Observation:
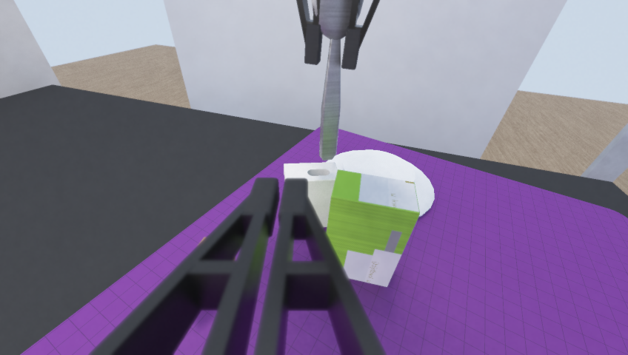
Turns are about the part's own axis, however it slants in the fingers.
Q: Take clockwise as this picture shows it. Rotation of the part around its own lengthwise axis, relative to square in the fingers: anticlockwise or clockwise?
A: anticlockwise
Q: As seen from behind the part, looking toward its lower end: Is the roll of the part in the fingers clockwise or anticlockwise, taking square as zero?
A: anticlockwise
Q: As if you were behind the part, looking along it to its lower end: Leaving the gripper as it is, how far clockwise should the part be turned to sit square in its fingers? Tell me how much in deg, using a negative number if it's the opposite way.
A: 26
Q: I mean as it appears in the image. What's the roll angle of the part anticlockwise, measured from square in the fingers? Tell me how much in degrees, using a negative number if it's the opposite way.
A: 26
